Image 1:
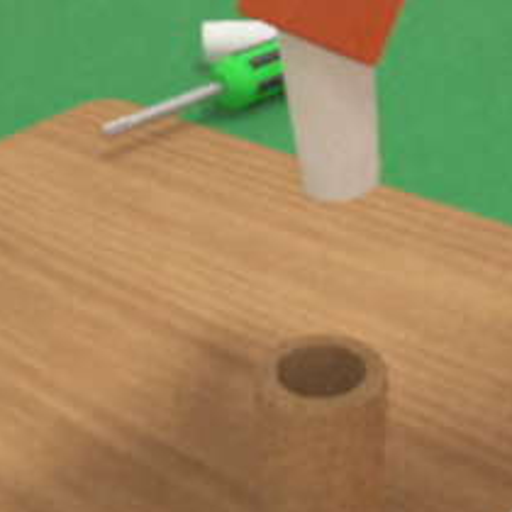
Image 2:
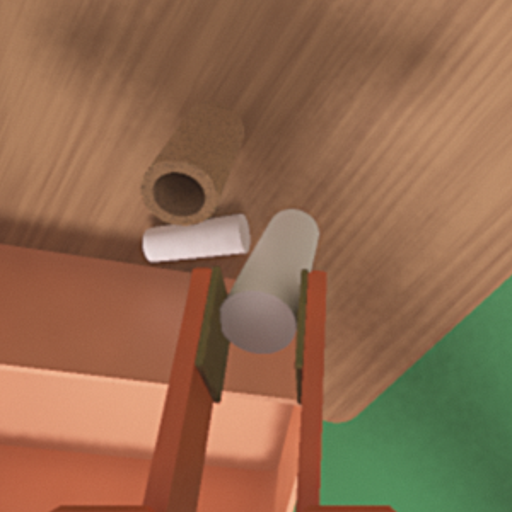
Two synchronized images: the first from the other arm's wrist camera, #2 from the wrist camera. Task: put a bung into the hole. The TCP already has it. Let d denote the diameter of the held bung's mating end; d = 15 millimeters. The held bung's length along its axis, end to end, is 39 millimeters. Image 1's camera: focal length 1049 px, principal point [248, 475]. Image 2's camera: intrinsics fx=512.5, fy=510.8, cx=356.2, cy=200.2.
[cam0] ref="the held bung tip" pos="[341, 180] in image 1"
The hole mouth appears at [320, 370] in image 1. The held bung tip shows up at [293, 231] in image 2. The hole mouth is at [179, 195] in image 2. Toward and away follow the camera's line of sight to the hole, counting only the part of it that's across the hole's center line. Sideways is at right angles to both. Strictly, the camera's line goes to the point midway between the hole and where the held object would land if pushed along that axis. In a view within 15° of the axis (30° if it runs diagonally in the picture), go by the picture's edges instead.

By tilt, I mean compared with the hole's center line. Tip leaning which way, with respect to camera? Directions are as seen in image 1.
Away from the camera.

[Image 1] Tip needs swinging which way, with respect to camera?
Toward the camera.

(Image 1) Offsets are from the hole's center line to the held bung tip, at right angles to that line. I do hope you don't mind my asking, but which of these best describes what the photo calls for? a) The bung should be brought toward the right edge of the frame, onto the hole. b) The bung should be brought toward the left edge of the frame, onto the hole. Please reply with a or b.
b

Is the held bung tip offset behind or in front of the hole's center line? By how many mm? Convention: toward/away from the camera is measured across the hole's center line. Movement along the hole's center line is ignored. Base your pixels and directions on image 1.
Behind, 34.8 mm

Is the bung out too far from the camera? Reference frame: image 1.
Yes

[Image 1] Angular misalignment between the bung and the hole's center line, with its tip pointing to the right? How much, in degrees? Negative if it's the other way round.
6

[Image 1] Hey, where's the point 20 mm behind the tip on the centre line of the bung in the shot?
[329, 75]

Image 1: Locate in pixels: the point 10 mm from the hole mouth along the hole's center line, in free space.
[319, 320]

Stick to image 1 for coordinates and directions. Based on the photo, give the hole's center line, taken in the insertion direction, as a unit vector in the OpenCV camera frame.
[0.06, 0.75, 0.66]

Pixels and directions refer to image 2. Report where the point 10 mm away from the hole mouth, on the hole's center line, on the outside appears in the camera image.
[169, 212]

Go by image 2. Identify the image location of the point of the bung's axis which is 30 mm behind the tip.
[268, 296]

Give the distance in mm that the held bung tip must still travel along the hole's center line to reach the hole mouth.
17.2 mm

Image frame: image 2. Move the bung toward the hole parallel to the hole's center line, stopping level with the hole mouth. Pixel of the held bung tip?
[297, 200]

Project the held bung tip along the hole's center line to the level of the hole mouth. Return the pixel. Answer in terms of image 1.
[341, 263]
